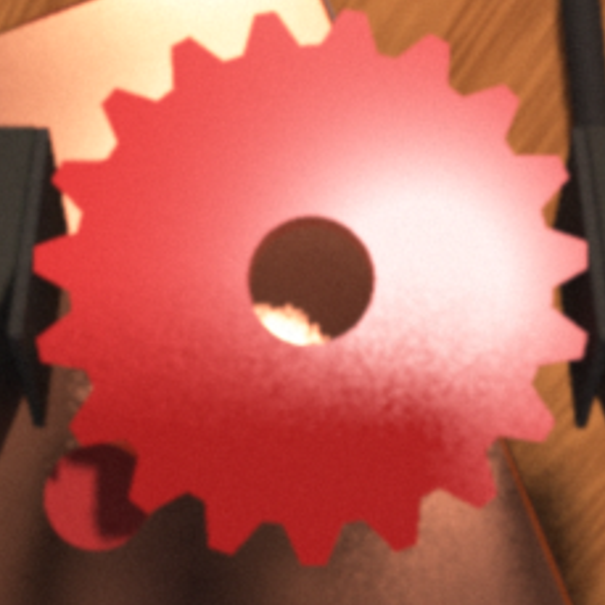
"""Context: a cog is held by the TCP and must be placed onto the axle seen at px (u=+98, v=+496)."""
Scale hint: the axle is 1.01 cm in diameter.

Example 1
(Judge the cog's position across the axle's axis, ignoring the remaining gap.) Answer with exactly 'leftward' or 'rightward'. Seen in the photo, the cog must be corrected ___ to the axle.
leftward

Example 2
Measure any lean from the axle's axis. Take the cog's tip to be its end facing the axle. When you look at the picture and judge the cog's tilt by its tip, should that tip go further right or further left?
The tip should go further left.

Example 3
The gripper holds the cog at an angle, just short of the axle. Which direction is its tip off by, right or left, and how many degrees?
Right, 2.7 degrees

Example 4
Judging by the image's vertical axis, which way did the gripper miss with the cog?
Up

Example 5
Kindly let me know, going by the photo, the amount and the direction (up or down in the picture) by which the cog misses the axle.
Up, 19.3 mm

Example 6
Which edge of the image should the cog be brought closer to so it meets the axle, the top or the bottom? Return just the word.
bottom
